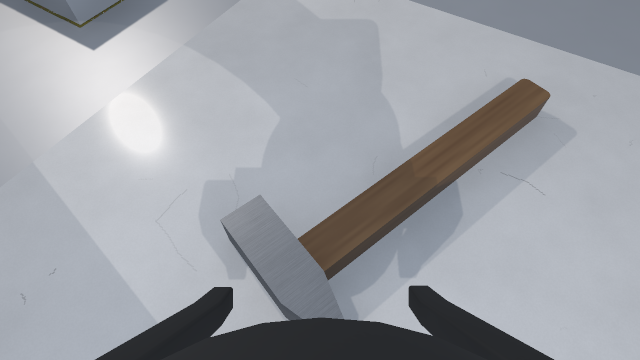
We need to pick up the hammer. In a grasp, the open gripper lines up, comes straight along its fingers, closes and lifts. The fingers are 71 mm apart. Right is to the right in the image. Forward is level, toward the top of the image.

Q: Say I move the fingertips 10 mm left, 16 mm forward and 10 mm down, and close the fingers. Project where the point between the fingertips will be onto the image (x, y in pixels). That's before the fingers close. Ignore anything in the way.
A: (299, 268)

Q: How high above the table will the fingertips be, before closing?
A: 10 mm

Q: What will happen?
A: It's held firmly, and lifts cleanly.

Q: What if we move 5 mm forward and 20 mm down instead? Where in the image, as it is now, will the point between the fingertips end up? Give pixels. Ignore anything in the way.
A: (320, 299)

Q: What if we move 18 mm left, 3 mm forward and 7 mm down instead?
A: (277, 295)

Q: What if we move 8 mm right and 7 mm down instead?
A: (340, 302)

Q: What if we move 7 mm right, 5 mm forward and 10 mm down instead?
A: (336, 293)
